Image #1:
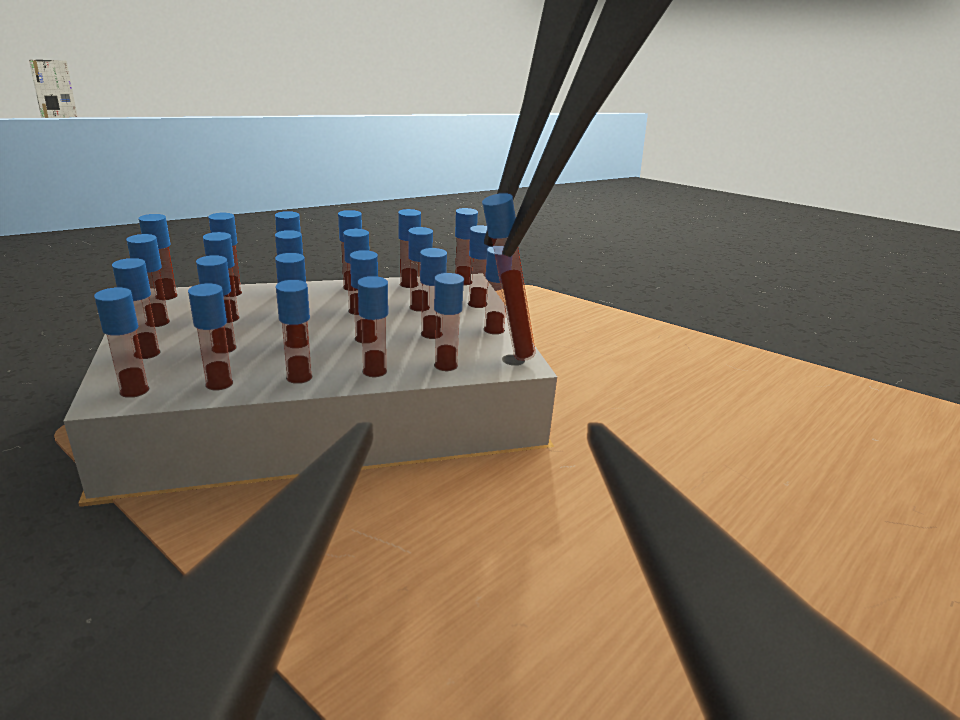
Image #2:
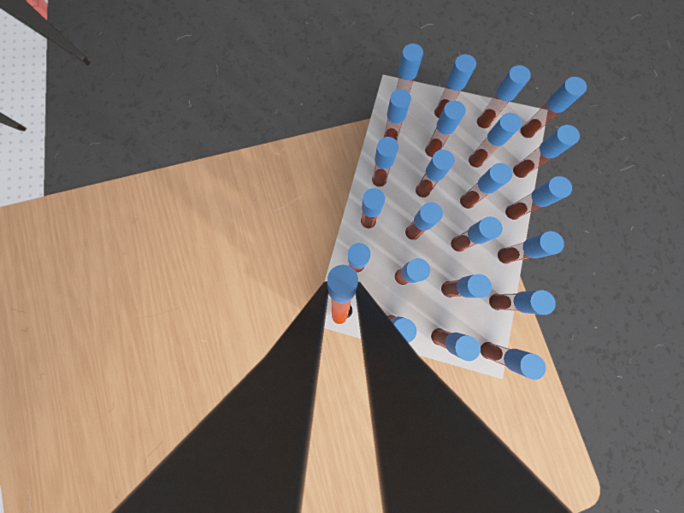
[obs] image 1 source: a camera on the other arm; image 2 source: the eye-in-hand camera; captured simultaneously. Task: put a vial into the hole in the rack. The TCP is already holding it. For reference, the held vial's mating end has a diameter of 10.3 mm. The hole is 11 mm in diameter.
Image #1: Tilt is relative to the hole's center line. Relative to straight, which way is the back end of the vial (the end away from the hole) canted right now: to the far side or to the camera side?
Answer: Camera side
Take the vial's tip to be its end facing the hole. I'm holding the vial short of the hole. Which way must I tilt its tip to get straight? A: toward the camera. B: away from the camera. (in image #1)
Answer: A
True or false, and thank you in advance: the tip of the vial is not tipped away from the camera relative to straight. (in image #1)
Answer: False
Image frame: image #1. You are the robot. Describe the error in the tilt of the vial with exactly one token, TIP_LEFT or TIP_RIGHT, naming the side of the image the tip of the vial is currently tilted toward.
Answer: TIP_RIGHT
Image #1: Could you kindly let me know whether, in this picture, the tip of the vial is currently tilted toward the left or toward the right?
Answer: The tip is tilted toward the right.
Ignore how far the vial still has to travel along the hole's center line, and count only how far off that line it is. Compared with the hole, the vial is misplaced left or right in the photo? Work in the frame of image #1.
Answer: Right
